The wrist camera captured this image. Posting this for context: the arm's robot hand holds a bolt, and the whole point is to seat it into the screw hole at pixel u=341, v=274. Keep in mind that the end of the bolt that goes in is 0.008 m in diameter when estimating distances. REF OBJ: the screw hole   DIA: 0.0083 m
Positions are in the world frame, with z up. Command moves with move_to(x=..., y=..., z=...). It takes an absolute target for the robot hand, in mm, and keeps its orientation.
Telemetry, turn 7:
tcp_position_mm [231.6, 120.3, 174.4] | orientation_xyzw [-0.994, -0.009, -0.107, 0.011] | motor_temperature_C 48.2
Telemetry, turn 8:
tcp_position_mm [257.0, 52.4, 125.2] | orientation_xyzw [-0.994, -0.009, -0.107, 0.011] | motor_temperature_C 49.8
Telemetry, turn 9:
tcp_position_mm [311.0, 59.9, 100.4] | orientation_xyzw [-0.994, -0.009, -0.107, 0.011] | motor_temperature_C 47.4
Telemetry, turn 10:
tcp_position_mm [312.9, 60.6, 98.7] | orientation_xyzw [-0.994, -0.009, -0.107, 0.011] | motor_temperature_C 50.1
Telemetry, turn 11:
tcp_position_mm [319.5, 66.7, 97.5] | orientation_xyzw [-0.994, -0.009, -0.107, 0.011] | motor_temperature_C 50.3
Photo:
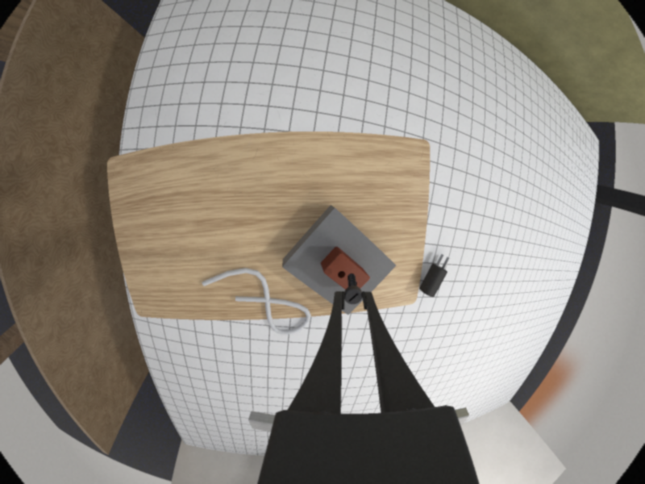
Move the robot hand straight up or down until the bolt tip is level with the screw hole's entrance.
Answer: move_to(x=319.5, y=66.7, z=82.6)

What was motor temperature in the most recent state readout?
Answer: 50.3 C

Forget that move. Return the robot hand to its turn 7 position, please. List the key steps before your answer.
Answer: Now at [319.5, 66.7, 97.5]
Move by [-87.9, 53.6, 76.9]
x: 319.5 - 87.9 = 231.6
y: 66.7 + 53.6 = 120.3
z: 97.5 + 76.9 = 174.4
Final answer: move_to(x=231.6, y=120.3, z=174.4)

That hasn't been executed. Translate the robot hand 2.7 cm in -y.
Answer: move_to(x=319.5, y=39.7, z=97.5)
